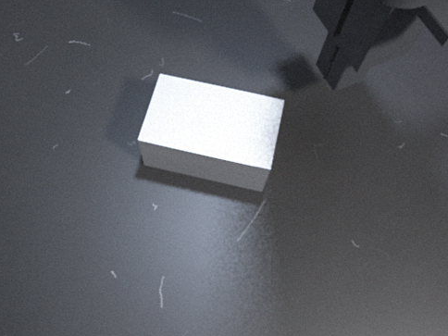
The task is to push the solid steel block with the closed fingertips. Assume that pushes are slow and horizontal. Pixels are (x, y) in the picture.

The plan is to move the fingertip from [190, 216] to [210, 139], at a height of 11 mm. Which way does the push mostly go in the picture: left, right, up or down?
up

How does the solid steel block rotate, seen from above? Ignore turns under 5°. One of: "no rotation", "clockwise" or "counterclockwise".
no rotation
